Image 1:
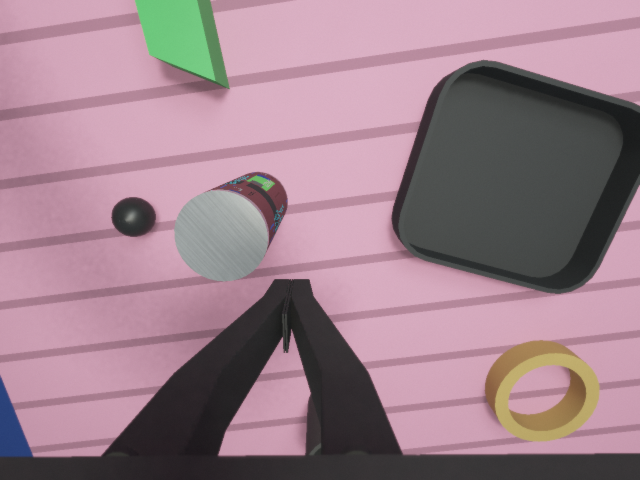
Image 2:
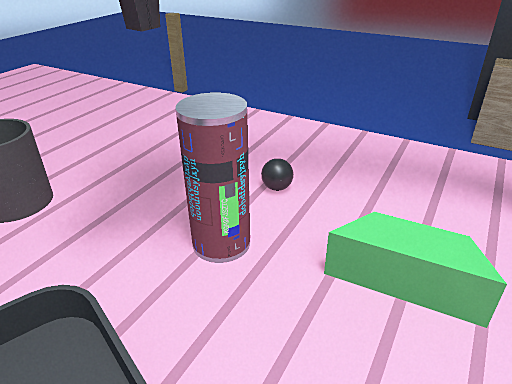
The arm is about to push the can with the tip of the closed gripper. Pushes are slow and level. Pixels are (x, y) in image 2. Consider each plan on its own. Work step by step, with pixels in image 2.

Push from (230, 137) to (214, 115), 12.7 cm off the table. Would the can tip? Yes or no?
Center of mass: (217, 181)
The push is 12.7 cm up, and the edge of the base is 2.6 cm past the center of mass.
Tipping takes table friction over about 0.2, and most tables have more.
Answer: Yes

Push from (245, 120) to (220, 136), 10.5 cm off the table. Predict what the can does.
Center of mass: (217, 181)
The push is 10.5 cm up, and the edge of the base is 2.6 cm past the center of mass.
Tipping takes table friction over about 0.2, and most tables have more.
Answer: It starts to tip over.
